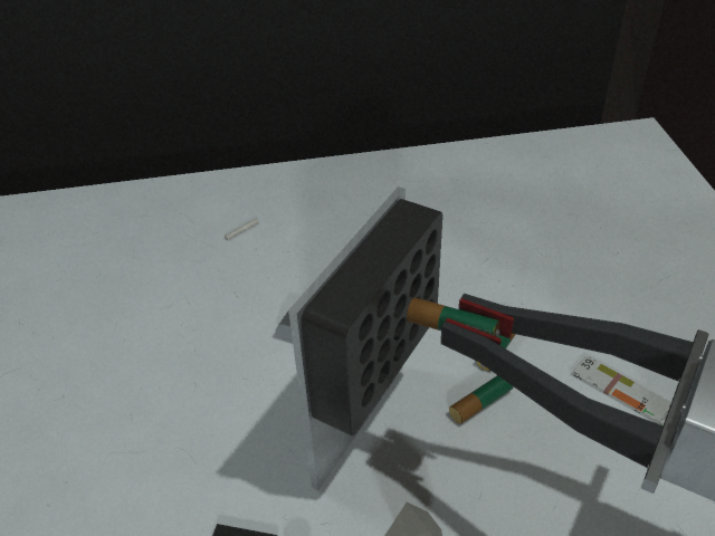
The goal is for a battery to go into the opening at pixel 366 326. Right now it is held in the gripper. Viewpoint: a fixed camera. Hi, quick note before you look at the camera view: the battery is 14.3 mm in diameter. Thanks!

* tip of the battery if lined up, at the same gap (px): [381, 333]
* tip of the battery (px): [411, 309]
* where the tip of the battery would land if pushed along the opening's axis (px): [396, 303]
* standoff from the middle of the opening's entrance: 9.3 mm
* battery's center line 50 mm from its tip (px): [495, 333]
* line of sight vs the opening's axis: 69°
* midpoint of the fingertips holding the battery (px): [452, 318]
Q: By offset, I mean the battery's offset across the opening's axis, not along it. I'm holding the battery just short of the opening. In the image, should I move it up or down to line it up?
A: down
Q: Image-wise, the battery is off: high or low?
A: High
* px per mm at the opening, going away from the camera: 0.7
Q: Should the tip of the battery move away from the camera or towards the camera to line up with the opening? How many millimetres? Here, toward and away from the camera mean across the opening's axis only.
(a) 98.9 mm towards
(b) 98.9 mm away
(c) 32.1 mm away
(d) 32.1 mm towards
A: d
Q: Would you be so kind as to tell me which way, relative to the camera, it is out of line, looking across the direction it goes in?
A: Away from the camera
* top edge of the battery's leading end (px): [414, 297]
